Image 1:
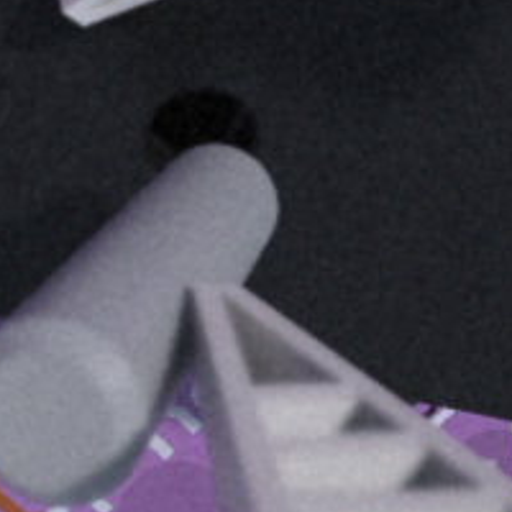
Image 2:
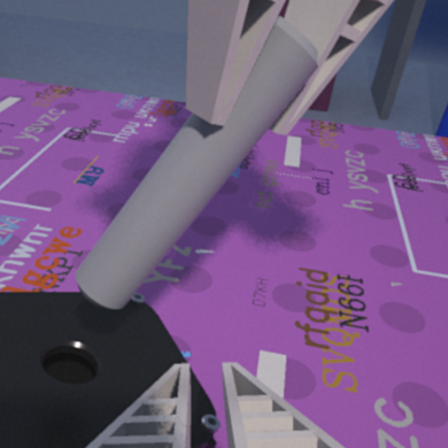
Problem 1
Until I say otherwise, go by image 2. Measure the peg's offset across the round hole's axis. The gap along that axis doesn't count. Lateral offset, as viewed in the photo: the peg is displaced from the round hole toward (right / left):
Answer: Right
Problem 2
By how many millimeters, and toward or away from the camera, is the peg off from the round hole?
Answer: 1.2 mm toward the camera.
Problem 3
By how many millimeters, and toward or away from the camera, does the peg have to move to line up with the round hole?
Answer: 1.2 mm away from the camera.
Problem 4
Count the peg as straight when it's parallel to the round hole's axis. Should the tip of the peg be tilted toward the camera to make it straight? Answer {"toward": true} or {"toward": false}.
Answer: {"toward": false}
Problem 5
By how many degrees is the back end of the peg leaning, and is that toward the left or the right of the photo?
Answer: 18°, toward the right.
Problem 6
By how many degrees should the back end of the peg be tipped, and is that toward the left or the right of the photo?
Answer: 18°, toward the left.
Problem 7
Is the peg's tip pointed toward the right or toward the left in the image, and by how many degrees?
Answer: Toward the left, 18°
